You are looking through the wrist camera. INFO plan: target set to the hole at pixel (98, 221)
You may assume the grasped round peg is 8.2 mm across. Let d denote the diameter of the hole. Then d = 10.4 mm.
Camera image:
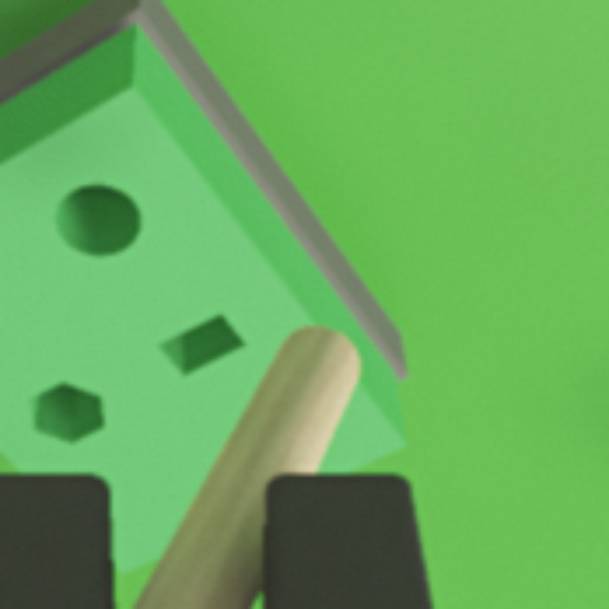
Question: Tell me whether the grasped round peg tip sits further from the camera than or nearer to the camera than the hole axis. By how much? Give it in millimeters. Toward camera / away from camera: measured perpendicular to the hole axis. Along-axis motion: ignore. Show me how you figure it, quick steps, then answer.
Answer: Tip at (318, 363), hole at (98, 221)
Gap along the axis ≈ 34.7 mm
Pushed straight in, it lands at (299, 170)
Its miss has a component of 49.7 px nearer to the camera
Scale that way ≈ 7.19 px/mm
Offset = 49.7 / 7.19 = 6.9 mm
Answer: 6.9 mm nearer
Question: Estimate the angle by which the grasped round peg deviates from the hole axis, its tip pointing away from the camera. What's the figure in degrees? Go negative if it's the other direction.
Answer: +12
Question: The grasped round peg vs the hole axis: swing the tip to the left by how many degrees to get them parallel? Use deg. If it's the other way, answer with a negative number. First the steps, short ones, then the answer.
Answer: Tip at (318, 363)
30 mm back along its center line: (235, 526)
If it were straight, that would be at (340, 592)
The difference has a component of 106.4 px to the left
At about 12.06 px/mm, that's 106.4 / 12.06 = 8.8 mm
Its back end leans asin(8.8 / 30) = 17° that way, so its tip points to the right
Answer: +17
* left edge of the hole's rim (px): (54, 221)
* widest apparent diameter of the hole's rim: 88 px
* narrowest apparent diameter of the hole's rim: 72 px
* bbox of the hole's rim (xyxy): [54, 184, 142, 256]
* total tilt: 21°
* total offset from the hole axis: 24.6 mm
